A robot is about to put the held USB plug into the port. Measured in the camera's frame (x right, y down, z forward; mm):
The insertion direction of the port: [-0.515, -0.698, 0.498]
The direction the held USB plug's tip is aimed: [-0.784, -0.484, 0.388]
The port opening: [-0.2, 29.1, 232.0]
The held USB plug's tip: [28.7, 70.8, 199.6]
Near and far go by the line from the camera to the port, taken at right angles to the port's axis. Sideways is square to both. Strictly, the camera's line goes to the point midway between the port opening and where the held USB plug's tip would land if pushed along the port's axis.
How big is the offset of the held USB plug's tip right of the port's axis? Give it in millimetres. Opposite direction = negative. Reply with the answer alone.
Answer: -1.7

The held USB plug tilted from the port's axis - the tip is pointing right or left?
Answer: Left

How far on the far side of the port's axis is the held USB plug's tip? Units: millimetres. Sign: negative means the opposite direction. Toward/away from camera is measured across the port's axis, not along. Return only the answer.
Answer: -2.7
